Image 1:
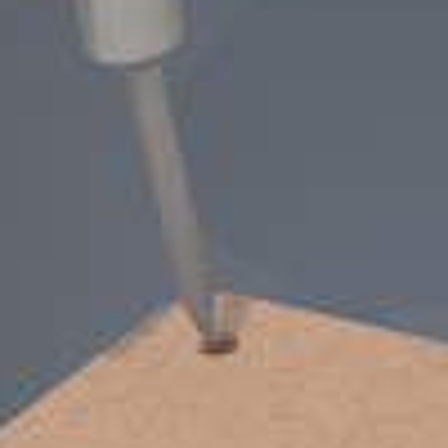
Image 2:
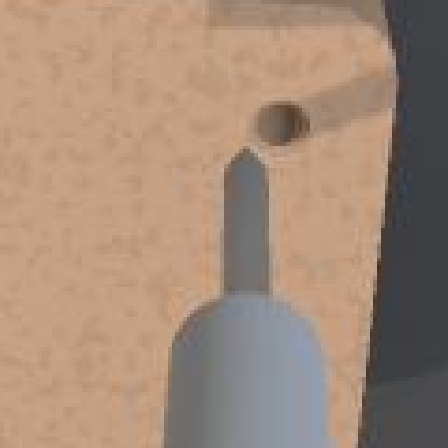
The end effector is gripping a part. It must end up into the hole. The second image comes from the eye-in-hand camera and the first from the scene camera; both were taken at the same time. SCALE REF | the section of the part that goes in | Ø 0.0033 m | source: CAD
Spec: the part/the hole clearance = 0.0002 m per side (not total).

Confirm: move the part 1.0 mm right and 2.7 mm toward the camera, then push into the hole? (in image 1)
Not yet. That move goes the wrong way. Move the part 1.0 mm right and 2.7 mm away from the camera. Then guide it straight in.
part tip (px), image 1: (208, 343)
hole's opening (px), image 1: (218, 344)
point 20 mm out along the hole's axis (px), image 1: (182, 171)
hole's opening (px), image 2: (279, 128)
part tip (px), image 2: (246, 150)
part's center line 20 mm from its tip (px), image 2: (246, 261)
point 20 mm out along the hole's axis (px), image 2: (288, 241)
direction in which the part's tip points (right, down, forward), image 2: [0.01, -0.36, 0.93]
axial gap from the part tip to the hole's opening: 1.8 mm
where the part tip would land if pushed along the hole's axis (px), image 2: (245, 140)
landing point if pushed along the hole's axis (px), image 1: (212, 358)

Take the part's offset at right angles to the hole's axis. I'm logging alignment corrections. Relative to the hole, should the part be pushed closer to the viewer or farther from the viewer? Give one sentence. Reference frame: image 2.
It should be pushed closer to the viewer.

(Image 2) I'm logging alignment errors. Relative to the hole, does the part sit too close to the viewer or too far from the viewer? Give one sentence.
It sits too far from the viewer.
